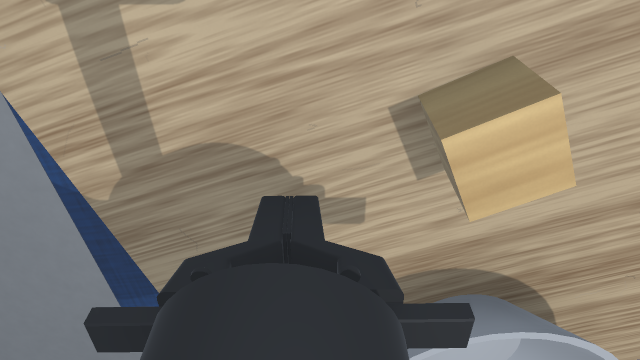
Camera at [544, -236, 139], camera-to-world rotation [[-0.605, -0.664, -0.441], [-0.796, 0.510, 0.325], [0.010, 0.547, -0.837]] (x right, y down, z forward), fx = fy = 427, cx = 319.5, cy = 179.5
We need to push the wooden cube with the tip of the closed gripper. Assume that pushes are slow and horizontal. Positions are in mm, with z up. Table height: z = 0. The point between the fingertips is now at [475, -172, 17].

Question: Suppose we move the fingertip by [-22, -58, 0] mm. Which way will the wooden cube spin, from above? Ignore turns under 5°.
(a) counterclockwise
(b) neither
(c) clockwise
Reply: a

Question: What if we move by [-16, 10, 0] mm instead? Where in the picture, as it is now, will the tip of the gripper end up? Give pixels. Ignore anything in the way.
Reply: [297, 251]

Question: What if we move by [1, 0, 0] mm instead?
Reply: [289, 211]
